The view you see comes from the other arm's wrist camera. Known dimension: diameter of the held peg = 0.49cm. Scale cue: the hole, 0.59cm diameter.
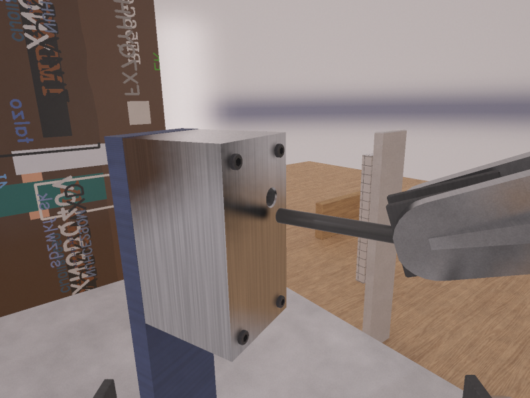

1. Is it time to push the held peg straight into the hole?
No. Swing the held peg's rear end 3° towards the camera, pivoting on its tip. Shift the held peg 0.0054 m up in the image and 0.0021 m towards the camera. Then push it straight in.

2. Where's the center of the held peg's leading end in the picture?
[278, 215]

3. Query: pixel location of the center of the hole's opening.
[271, 197]

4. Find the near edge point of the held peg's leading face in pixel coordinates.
[275, 214]

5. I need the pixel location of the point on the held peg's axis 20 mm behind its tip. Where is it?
[336, 225]

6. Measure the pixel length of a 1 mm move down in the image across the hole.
3.0

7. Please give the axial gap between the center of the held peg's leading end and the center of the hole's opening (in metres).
0.0024

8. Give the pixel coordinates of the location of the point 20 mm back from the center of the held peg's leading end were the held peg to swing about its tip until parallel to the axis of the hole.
[335, 225]

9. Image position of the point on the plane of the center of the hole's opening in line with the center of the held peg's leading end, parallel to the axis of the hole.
[272, 214]

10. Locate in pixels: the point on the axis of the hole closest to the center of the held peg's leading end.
[277, 198]
